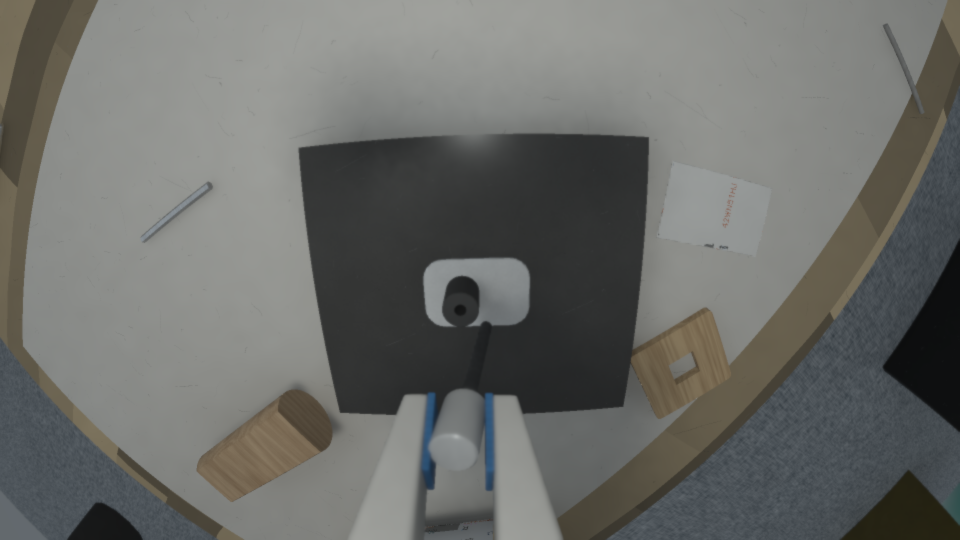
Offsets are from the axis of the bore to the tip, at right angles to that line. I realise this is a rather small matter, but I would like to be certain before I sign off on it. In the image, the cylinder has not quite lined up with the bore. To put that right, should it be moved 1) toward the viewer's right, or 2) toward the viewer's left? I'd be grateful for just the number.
2
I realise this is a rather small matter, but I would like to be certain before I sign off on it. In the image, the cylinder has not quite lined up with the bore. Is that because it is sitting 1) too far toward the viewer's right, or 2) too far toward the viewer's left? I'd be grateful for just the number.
1
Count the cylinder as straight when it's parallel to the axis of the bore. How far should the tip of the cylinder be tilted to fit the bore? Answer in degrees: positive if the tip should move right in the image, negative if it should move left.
-7°
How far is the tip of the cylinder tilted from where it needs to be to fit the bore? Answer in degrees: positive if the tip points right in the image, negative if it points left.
+7°
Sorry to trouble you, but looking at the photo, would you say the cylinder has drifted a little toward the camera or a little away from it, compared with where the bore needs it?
away
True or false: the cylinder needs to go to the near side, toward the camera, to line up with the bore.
True
